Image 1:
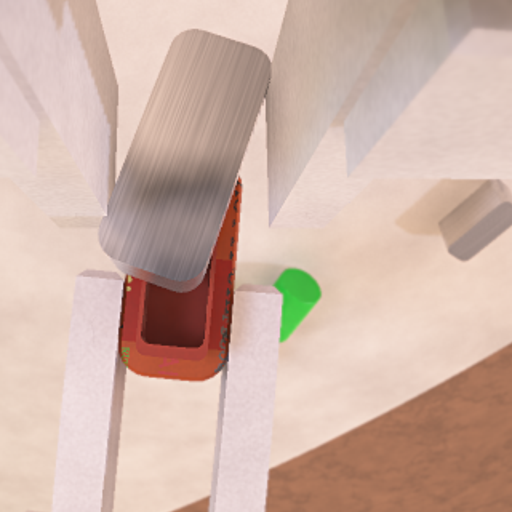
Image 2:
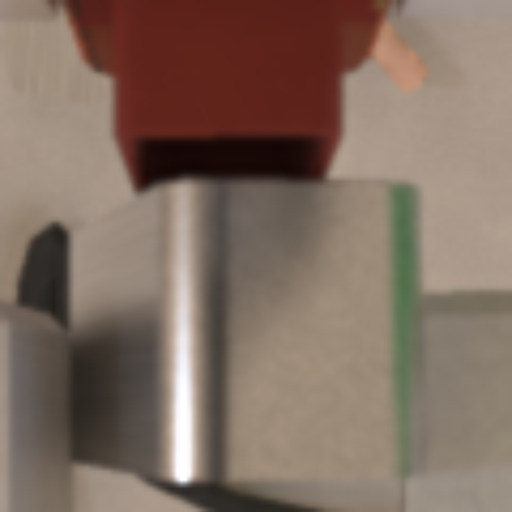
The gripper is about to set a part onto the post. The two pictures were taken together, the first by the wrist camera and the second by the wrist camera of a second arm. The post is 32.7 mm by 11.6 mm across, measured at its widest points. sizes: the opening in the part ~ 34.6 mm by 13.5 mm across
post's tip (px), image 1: (180, 257)
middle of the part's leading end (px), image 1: (188, 178)
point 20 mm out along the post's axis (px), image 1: (177, 238)
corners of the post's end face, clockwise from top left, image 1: (155, 158), (224, 164), (206, 361), (134, 354)
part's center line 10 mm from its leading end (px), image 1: (188, 161)
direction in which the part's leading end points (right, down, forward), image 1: [-0.01, 0.24, 0.97]
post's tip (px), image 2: (228, 174)
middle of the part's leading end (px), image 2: (227, 211)
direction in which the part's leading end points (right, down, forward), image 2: [0.00, -0.97, 0.26]
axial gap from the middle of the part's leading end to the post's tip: 0.6 mm
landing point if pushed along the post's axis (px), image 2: (227, 201)
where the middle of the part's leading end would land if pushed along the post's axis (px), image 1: (188, 179)
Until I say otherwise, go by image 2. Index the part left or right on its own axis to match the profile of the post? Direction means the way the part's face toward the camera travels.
left
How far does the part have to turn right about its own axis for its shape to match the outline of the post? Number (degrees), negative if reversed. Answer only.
-13.9
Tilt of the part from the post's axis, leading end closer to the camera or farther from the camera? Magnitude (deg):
0.6° closer
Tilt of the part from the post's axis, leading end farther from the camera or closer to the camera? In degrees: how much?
0.6° closer
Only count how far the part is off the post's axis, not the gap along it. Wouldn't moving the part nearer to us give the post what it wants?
Yes
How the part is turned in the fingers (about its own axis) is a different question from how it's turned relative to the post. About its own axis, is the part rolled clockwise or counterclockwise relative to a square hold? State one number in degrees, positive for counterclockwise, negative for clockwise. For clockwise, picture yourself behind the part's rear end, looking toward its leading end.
-19.2
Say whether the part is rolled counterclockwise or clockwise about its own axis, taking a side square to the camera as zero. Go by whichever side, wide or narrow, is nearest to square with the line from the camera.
clockwise
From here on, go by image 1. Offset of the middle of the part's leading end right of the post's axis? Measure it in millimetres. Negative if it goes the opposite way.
+1.2
